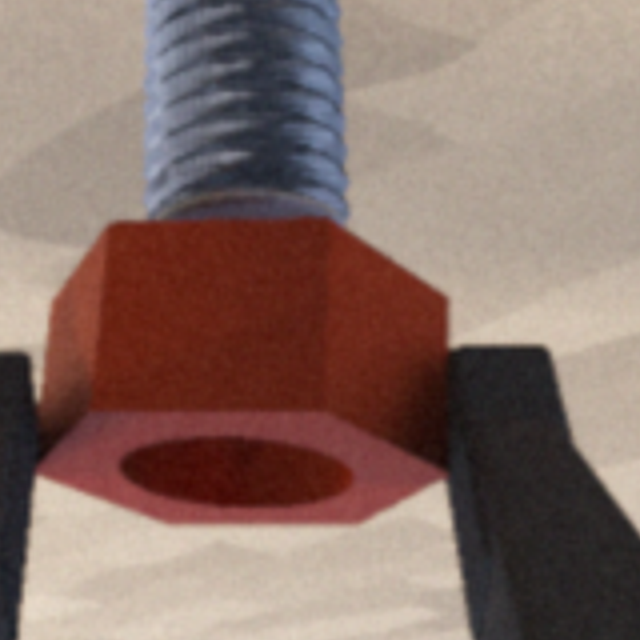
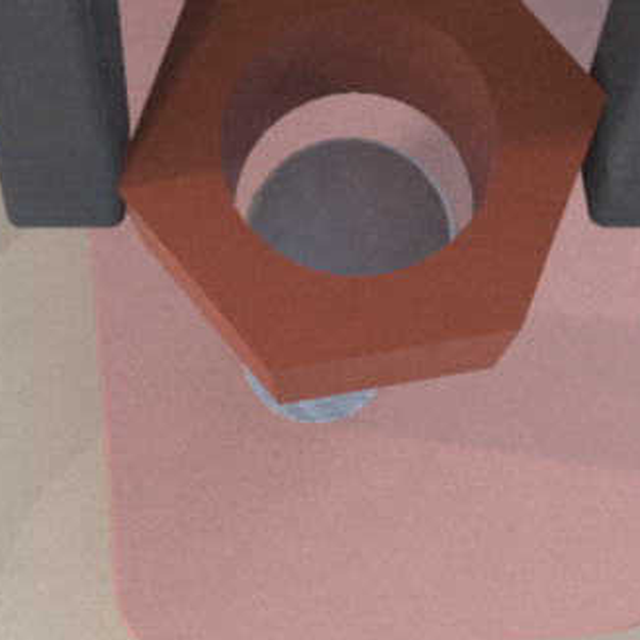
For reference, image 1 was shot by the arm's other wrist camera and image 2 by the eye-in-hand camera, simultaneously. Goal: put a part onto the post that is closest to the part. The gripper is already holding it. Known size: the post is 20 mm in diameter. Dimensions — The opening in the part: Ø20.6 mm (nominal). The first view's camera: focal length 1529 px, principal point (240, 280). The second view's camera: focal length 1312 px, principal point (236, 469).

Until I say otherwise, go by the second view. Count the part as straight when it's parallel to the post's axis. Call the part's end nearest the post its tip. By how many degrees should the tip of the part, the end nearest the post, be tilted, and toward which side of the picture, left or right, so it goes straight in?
3.8° to the left

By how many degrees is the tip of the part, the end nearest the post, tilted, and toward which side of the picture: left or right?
3.8° to the right

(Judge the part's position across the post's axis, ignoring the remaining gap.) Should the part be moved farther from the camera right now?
No

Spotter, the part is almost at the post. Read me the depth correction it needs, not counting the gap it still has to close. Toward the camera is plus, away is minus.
+1.0 mm

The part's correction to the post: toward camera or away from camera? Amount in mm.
Toward camera, 1.0 mm.
